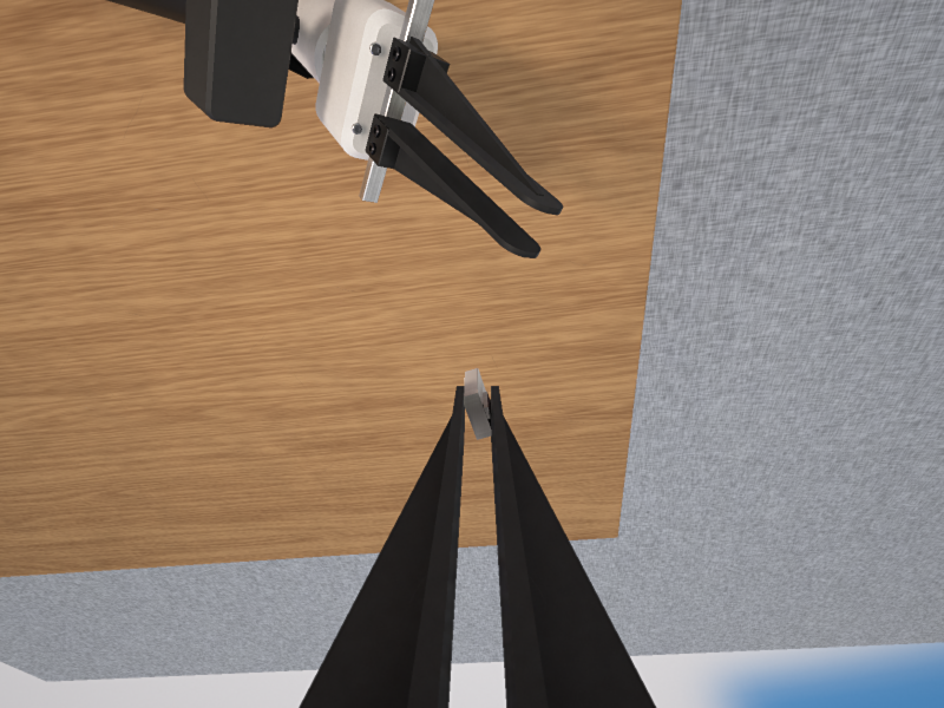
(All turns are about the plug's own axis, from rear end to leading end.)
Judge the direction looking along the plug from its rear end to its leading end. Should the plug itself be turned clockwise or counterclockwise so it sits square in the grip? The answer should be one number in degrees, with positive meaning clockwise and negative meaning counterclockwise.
+18

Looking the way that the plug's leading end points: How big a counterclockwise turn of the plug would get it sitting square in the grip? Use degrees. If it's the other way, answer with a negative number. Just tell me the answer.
-18

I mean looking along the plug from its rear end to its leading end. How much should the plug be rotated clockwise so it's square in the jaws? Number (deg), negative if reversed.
+18
